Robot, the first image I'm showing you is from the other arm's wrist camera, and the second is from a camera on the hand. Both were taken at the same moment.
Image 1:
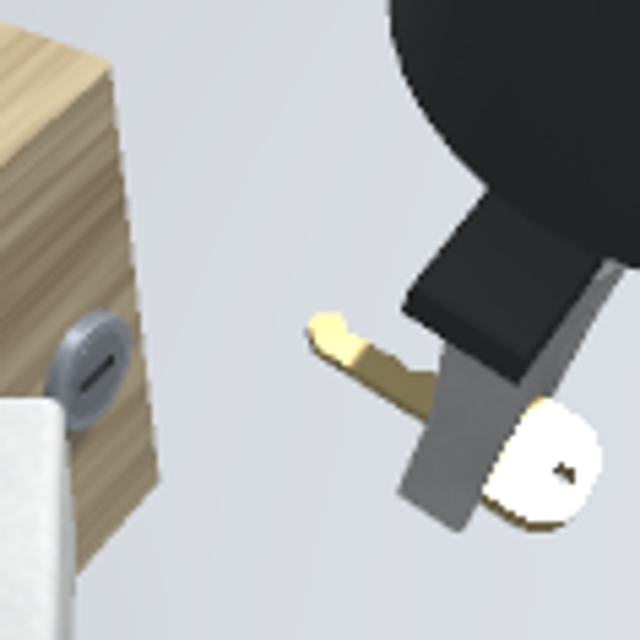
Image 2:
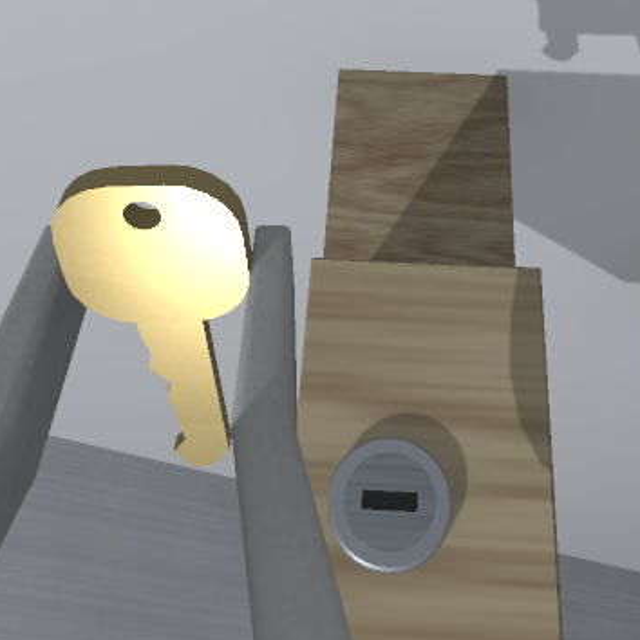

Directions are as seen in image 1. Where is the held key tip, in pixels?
[311, 322]

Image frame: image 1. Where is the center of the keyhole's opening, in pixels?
[96, 374]

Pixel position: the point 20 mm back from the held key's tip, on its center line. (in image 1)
[423, 393]

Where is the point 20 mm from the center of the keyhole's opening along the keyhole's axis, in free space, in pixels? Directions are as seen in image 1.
[207, 424]

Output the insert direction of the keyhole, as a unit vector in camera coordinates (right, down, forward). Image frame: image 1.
[-0.85, -0.29, 0.44]

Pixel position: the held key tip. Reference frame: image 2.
[203, 457]

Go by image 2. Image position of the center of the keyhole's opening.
[389, 500]

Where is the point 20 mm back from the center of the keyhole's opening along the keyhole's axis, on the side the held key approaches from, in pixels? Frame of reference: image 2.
[392, 466]

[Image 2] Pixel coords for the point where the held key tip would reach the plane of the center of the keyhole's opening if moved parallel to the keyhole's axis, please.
[223, 497]

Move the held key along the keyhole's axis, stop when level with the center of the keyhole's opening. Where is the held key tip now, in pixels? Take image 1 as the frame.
[190, 272]

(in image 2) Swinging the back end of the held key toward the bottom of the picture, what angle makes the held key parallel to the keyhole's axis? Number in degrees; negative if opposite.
20.2

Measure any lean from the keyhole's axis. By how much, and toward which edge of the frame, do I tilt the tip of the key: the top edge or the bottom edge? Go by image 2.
20.2° toward the top edge

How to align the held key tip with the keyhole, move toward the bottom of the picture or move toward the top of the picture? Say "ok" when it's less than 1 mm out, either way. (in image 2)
ok

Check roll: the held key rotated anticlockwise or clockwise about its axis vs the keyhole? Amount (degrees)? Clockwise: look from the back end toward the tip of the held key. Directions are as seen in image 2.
2.8 degrees anticlockwise

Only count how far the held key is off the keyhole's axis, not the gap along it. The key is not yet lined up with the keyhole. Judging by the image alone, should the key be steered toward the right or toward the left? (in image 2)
Toward the right

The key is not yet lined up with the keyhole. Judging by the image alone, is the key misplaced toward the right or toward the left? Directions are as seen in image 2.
Toward the left
